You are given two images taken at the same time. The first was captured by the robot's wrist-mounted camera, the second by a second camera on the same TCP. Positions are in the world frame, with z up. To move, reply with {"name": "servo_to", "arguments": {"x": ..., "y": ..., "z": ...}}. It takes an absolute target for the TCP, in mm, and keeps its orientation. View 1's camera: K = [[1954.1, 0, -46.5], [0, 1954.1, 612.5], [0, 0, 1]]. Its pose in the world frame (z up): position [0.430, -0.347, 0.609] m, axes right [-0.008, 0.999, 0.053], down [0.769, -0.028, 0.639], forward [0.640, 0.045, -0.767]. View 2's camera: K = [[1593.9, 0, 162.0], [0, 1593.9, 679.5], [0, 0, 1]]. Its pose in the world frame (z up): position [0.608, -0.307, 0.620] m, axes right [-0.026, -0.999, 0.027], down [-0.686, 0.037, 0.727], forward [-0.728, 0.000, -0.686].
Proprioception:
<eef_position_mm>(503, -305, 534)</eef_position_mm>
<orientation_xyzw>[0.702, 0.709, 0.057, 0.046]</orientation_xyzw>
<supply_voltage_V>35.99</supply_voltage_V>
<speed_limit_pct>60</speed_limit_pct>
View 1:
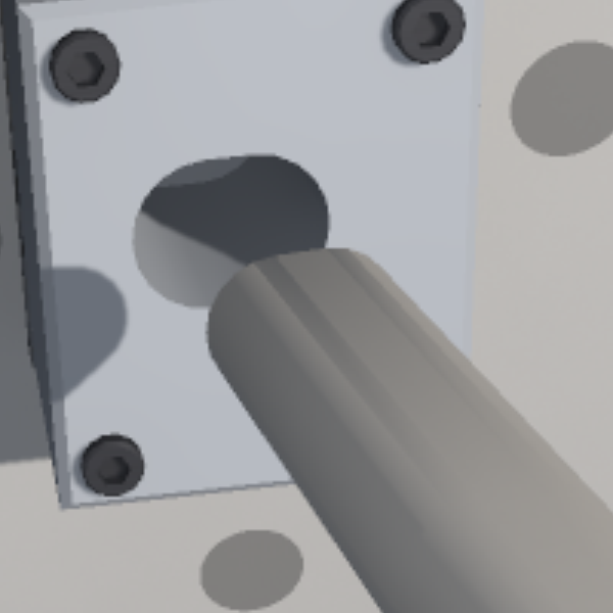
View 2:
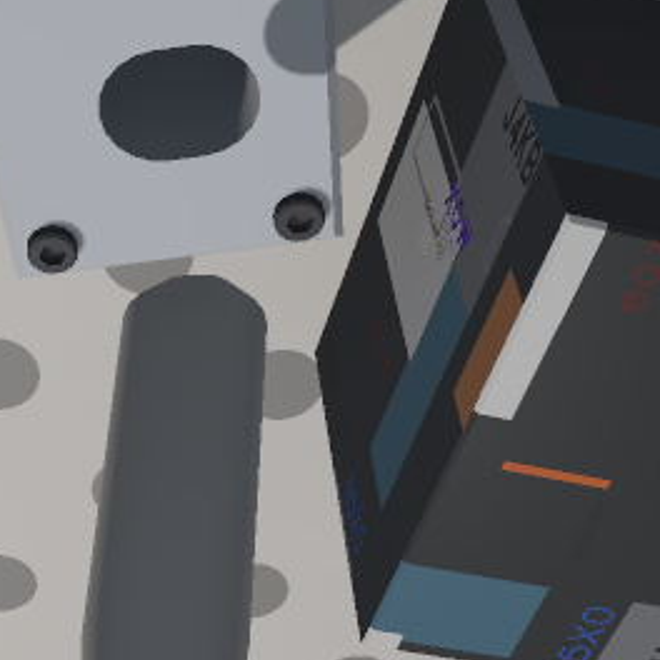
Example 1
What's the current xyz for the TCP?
(503, -305, 534)
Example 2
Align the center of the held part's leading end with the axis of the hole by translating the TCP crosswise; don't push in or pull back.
{"name": "servo_to", "arguments": {"x": 508, "y": -305, "z": 535}}
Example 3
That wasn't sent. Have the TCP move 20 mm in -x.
{"name": "servo_to", "arguments": {"x": 483, "y": -305, "z": 534}}
